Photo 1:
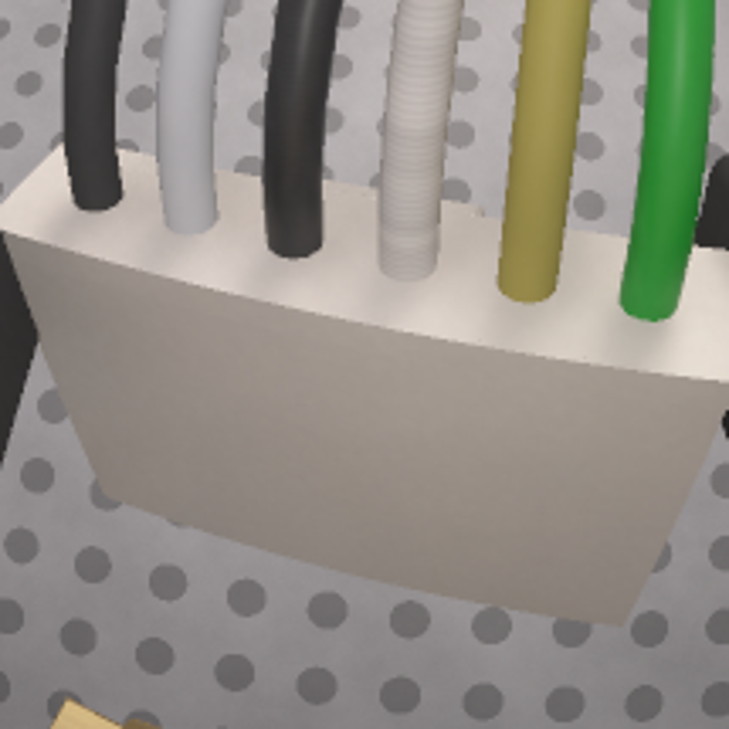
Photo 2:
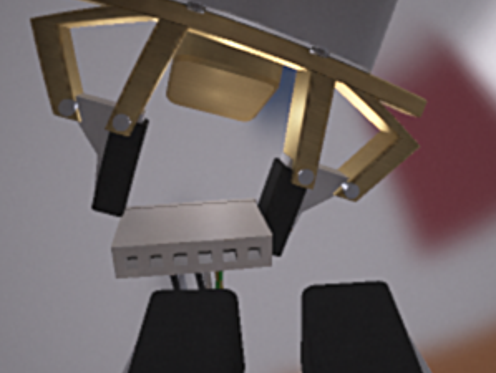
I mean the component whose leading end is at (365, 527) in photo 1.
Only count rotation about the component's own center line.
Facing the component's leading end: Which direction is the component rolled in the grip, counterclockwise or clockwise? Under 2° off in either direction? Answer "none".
counterclockwise
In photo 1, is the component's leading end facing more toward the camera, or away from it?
away
